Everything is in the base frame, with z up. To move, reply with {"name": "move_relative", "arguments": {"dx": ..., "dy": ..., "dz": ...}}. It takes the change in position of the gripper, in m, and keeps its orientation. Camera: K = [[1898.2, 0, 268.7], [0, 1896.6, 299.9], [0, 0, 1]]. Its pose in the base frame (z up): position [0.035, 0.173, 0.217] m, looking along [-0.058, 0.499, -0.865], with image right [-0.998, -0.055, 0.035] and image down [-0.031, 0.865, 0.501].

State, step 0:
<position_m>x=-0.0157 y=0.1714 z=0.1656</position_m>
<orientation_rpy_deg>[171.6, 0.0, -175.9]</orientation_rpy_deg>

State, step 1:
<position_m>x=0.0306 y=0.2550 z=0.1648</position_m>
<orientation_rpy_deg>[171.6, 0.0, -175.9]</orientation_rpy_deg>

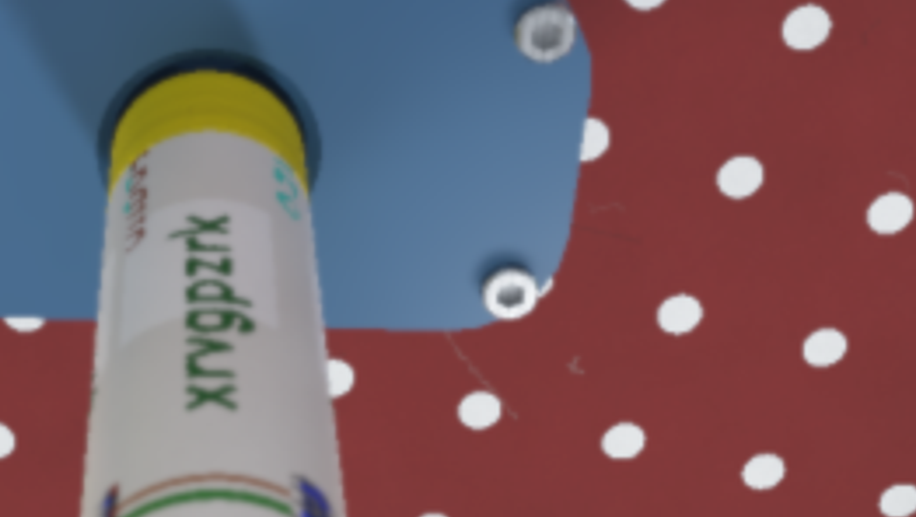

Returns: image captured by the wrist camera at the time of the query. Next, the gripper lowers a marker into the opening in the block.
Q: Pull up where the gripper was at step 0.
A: x=-0.0157 y=0.1714 z=0.1656
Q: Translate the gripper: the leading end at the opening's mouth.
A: {"name": "move_relative", "arguments": {"dx": -0.0001, "dy": -0.0002, "dz": -0.0001}}
